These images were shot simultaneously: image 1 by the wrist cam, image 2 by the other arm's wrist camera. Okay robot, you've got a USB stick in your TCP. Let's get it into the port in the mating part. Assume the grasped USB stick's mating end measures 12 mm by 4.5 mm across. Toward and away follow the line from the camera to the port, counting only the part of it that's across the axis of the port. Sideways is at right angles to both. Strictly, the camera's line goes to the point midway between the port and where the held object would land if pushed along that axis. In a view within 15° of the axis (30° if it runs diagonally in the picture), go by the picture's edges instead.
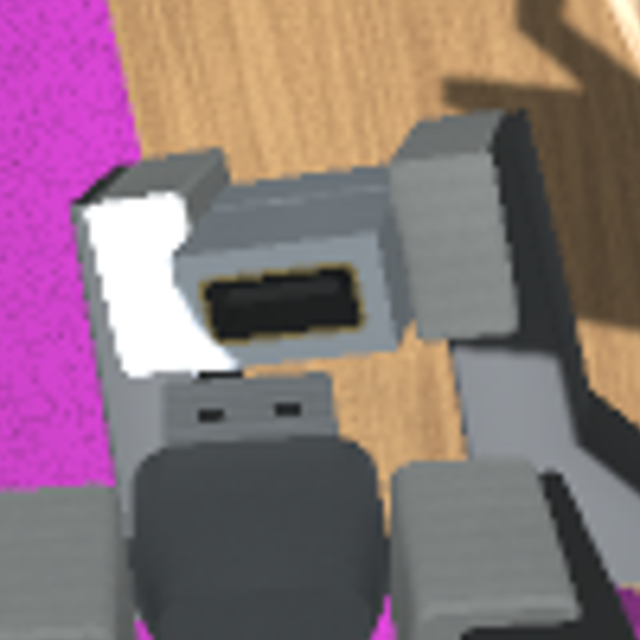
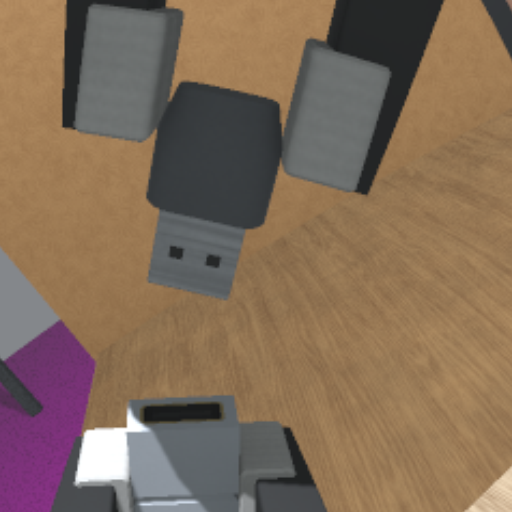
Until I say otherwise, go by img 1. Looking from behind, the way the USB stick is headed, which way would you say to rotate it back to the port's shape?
Counterclockwise.

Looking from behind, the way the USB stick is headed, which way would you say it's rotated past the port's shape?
Clockwise.

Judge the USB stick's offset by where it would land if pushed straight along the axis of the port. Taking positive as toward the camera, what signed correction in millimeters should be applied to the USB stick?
-1.3 mm

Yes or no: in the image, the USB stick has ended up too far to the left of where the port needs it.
No

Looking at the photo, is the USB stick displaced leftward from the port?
No

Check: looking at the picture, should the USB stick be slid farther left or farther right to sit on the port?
Farther left

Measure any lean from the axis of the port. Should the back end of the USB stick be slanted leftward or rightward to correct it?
It should be slanted leftward.

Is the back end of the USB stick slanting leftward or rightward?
It slants rightward.
